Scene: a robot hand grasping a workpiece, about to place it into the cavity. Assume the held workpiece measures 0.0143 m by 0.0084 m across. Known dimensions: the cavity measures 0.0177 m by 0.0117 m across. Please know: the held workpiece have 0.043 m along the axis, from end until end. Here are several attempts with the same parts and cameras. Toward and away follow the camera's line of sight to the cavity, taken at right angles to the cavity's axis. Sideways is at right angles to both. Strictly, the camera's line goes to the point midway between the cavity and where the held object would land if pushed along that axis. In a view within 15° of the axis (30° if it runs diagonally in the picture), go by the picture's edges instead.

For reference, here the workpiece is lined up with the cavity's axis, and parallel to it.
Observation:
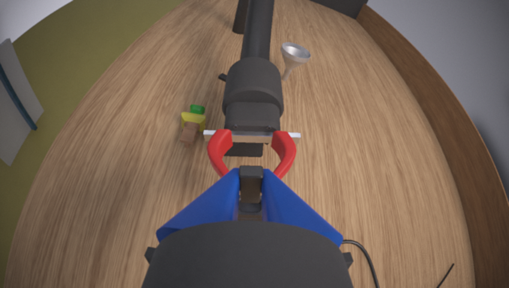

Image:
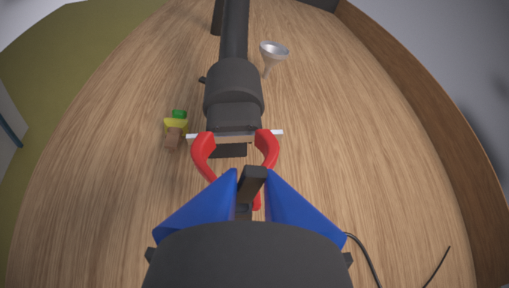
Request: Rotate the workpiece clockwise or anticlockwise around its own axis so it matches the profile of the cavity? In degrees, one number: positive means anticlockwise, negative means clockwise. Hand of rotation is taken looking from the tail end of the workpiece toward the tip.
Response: 2
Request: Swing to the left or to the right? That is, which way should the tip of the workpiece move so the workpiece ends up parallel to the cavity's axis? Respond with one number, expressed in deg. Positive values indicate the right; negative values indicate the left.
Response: 12
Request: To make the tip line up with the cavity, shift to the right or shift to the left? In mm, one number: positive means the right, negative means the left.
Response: -4.5
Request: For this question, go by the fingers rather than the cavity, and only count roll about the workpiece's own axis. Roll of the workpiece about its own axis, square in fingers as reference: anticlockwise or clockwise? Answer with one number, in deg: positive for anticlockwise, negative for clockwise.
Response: 4
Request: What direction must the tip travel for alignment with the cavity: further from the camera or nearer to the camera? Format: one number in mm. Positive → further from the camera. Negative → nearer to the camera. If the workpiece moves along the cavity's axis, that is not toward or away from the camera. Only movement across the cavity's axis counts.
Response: 0.7
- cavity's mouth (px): (237, 204)
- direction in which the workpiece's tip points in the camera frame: [-0.24, 0.60, 0.76]
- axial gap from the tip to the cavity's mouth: 14.6 mm

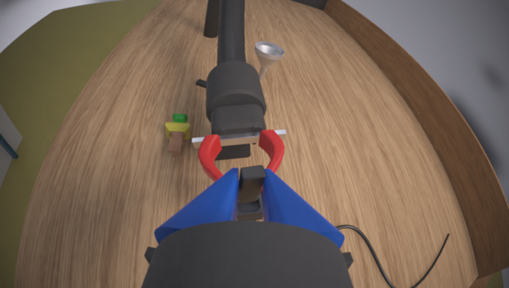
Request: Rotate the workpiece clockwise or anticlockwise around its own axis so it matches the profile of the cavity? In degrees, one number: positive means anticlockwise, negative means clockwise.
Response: -5
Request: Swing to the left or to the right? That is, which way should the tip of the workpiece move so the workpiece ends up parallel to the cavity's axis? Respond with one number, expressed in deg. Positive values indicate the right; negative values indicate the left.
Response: 5
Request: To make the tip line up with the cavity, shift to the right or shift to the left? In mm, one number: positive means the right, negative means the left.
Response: 1.3
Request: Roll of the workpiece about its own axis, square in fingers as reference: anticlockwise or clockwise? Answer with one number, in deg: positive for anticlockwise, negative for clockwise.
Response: 14
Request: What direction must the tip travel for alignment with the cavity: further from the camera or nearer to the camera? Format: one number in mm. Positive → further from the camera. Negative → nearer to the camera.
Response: 1.8
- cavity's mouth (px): (248, 204)
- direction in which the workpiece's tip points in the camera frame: [-0.11, 0.58, 0.81]
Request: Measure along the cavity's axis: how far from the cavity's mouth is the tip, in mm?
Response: Hard to tell at this size: about 11 to 30 mm. A closer look would help.

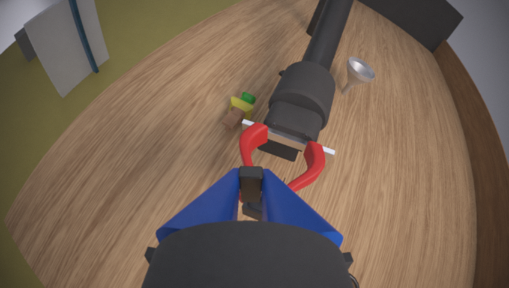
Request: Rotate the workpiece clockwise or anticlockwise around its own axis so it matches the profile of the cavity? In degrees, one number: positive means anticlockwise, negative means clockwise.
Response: -22
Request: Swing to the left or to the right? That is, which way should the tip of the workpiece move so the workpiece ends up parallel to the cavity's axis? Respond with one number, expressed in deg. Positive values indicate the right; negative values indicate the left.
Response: 0
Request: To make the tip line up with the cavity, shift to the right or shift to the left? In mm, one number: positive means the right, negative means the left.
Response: 6.8
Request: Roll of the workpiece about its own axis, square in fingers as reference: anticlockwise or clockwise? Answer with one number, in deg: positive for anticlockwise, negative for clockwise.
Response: 0
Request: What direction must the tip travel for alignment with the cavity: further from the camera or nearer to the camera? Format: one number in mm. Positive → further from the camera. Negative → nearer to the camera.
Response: 1.2
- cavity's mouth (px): (258, 202)
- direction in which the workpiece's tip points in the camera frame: [-0.02, 0.58, 0.82]
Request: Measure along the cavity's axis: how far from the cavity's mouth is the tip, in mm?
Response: Hard to tell at this size: about 6 to 24 mm. A closer look would help.

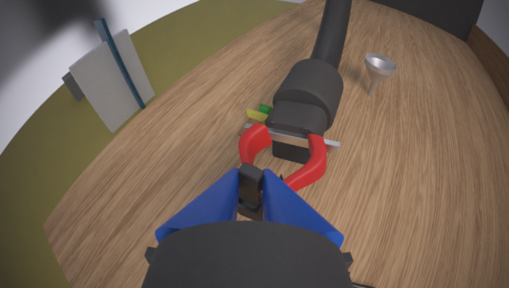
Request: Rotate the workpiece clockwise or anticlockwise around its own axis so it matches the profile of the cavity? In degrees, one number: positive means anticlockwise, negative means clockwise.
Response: 0
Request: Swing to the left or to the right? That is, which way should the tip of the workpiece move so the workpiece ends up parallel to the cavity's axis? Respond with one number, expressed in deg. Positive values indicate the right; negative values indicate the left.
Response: 11
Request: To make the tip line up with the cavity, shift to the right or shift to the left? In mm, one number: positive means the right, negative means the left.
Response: -1.1
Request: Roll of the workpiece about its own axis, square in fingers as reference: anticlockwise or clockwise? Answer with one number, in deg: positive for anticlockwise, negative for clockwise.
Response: -28
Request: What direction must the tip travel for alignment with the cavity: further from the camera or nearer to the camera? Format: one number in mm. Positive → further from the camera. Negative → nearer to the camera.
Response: 2.8
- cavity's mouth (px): (249, 199)
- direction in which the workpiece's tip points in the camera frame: [-0.03, 0.60, 0.80]
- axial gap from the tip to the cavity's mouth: 4.3 mm

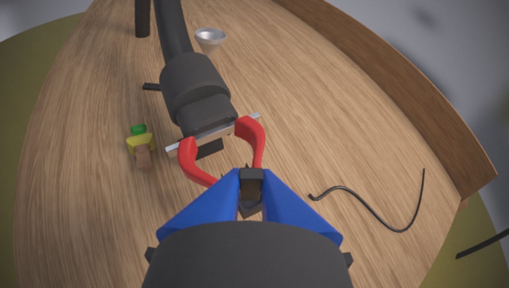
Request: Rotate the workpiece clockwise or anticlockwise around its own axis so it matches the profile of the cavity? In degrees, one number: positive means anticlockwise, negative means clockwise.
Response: 28
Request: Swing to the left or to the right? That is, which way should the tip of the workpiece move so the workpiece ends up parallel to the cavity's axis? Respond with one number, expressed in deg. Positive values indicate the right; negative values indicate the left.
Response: -2
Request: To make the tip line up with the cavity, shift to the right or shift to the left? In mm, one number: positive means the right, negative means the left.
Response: 1.4
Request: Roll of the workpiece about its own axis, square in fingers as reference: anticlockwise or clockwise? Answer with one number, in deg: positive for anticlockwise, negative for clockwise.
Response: 1
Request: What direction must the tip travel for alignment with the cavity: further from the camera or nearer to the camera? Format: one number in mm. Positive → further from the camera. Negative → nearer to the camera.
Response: 1.1
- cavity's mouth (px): (251, 198)
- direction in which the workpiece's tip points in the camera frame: [-0.03, 0.53, 0.85]
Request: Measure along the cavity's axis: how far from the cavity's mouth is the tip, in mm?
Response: Hard to tell at this size: about 1 to 19 mm. A closer look would help.

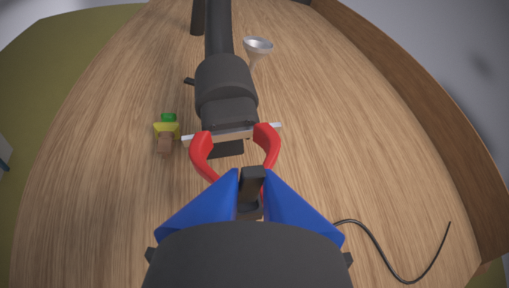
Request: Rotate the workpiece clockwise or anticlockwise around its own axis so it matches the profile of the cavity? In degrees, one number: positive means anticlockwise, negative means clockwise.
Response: 0
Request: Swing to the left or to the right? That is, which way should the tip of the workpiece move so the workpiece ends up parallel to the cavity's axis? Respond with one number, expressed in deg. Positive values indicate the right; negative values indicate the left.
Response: 6
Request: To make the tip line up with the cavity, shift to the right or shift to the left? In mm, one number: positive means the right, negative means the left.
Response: 0.2
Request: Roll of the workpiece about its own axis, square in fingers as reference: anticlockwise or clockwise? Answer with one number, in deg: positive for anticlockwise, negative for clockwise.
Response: 13
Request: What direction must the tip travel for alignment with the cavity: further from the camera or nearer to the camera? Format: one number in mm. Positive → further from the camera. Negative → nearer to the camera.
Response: -2.3
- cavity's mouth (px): (246, 203)
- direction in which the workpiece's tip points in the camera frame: [-0.14, 0.59, 0.80]
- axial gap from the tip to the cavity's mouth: 5.8 mm

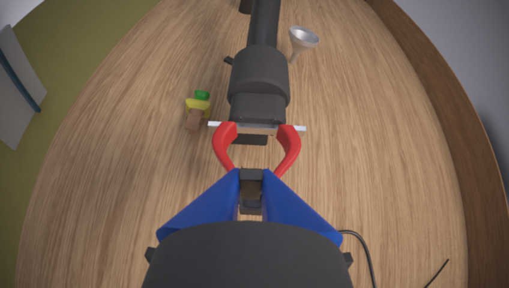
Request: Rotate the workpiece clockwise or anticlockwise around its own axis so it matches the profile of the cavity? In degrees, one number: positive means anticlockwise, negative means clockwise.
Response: -2
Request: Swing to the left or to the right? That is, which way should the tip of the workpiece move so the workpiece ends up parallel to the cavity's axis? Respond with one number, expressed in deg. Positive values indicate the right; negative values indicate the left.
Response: 0
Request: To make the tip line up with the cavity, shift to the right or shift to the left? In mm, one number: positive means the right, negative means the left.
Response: 2.7
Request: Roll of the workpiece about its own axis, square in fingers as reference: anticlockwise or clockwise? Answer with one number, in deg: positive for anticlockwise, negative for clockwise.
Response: 0
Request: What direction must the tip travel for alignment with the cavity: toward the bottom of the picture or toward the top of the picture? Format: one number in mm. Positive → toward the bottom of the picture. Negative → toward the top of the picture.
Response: 0.1
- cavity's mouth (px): (253, 200)
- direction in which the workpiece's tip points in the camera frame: [-0.02, 0.50, 0.86]
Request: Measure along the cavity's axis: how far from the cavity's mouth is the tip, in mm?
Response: Hard to tell from nearly end-on: about 7 to 26 mm. A side view would settle it.
